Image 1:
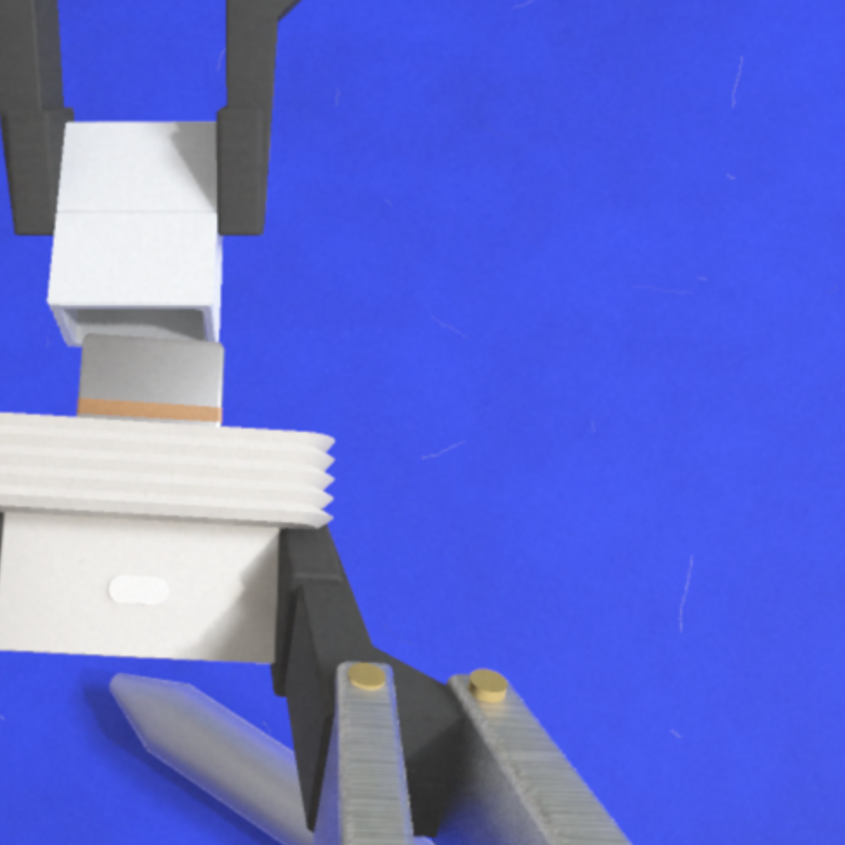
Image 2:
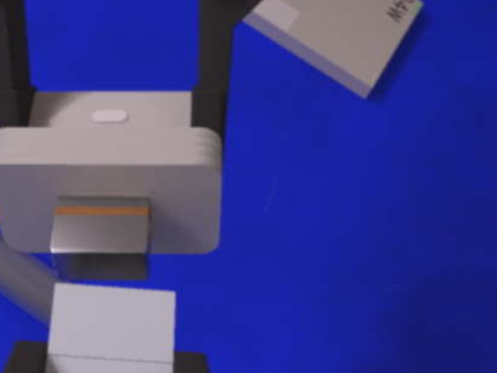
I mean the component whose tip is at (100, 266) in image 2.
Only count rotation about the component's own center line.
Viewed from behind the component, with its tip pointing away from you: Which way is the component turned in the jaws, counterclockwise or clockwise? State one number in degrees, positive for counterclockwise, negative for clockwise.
0
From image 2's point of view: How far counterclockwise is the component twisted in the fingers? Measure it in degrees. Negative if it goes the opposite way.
0
